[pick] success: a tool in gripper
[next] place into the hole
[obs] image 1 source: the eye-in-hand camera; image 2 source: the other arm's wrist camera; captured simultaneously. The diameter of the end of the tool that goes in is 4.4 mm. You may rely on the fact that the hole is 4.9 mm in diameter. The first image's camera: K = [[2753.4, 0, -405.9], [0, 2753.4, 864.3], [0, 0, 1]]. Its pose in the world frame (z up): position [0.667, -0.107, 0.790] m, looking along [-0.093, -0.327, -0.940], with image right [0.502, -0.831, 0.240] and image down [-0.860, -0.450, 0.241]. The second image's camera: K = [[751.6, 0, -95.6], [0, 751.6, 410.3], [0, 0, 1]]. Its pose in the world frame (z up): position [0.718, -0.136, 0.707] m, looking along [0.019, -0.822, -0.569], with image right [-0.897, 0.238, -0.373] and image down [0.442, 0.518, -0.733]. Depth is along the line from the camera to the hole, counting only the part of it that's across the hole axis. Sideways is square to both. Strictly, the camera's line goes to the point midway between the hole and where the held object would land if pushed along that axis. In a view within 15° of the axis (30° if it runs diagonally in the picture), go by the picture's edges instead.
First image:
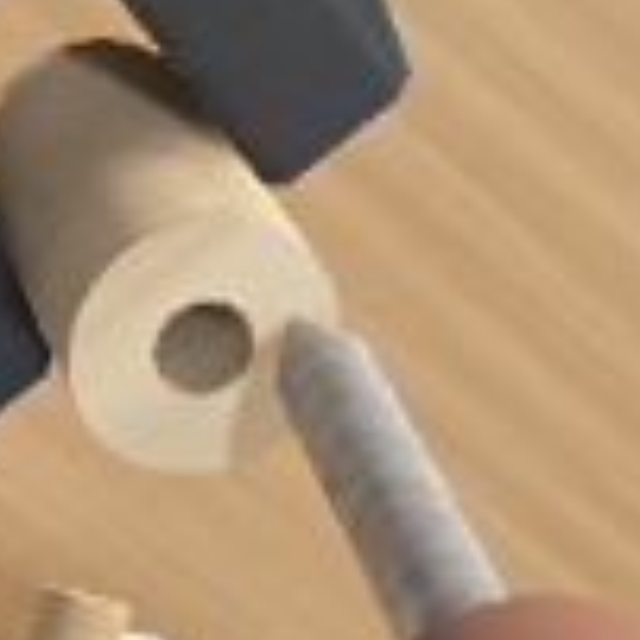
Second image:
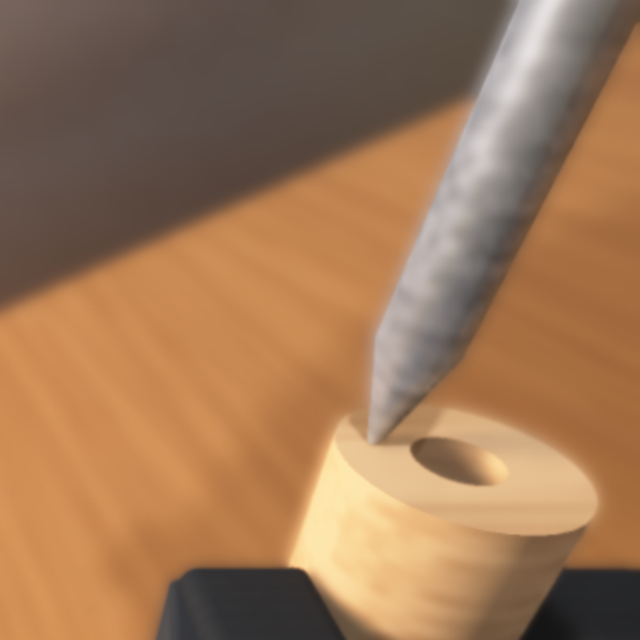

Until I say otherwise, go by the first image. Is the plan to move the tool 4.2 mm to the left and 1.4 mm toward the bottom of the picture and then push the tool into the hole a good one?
No. Swing the tool's tail end 3° to the right, pivoting on its tip. Then make that move, and guide it straight in.
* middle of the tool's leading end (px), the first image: (295,321)
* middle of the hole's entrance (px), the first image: (204,348)
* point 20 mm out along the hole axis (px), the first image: (312,531)
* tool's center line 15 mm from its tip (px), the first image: (364,452)
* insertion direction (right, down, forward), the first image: [-0.04, -0.54, 0.84]
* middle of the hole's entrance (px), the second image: (457,460)
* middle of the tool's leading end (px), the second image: (373,441)
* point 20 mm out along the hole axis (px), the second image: (628,94)
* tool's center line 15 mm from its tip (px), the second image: (488,197)
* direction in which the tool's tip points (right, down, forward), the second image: [-0.02, 0.82, 0.57]
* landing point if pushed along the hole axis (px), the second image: (372,443)
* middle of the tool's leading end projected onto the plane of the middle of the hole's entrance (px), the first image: (294,320)
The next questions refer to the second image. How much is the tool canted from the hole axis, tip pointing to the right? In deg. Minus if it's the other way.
-3
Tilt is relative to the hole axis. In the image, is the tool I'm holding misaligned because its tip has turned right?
No
